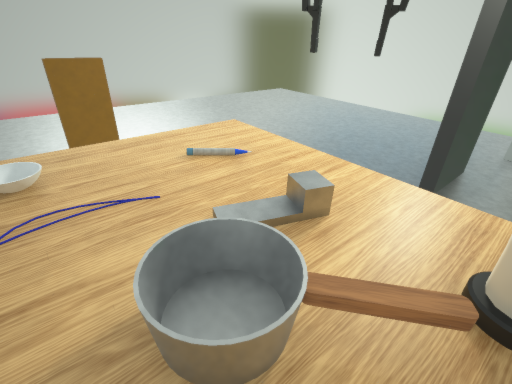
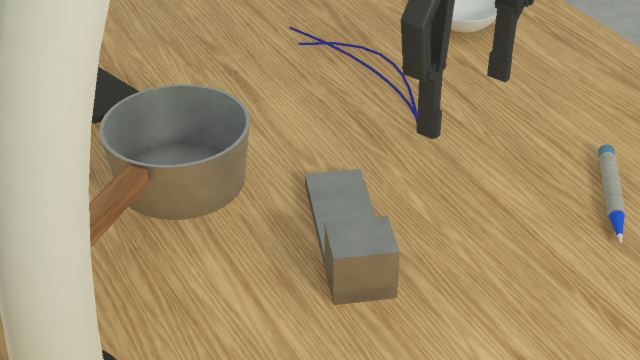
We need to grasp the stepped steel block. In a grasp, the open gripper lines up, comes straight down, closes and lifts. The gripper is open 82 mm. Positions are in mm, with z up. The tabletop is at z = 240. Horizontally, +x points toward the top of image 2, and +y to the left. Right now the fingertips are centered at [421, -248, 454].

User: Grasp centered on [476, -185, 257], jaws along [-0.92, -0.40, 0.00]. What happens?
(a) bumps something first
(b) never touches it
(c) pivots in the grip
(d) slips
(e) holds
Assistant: c
